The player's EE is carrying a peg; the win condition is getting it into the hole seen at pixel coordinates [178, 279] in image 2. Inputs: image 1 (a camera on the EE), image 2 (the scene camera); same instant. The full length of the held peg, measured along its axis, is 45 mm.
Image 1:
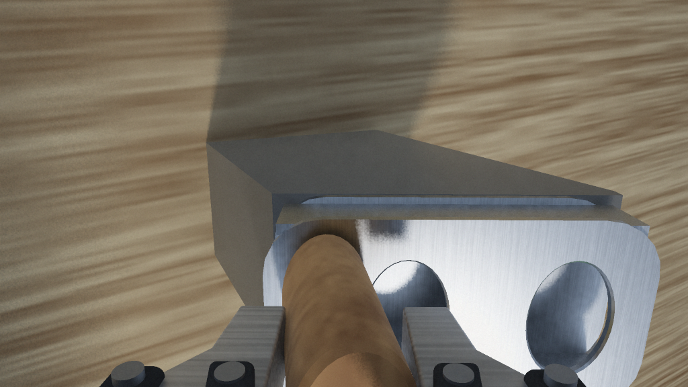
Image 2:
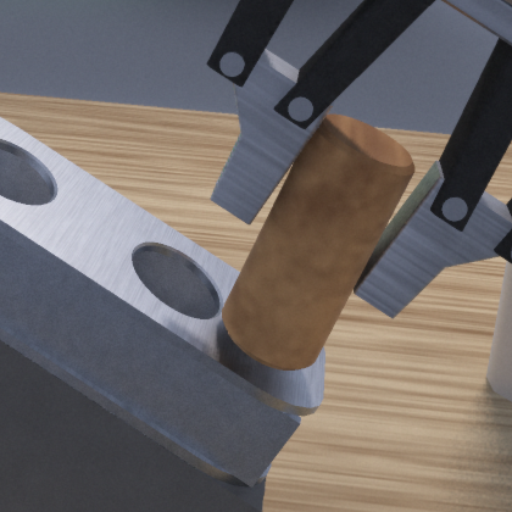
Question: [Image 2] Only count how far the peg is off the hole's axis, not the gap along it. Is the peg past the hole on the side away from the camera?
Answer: No
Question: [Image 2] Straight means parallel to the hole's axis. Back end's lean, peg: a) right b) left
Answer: b
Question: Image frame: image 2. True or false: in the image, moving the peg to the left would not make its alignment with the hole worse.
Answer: True
